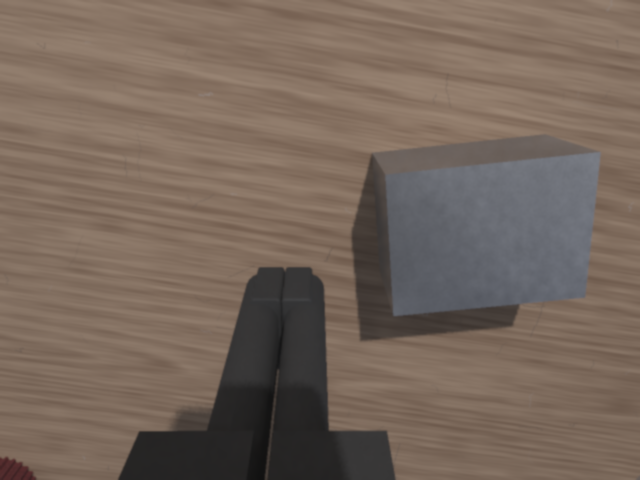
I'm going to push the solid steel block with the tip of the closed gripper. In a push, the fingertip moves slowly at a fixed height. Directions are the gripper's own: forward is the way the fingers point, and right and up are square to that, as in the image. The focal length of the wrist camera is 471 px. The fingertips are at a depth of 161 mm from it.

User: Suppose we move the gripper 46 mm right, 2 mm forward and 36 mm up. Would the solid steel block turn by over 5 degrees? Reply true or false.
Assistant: true

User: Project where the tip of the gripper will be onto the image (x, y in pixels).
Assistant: [428, 199]
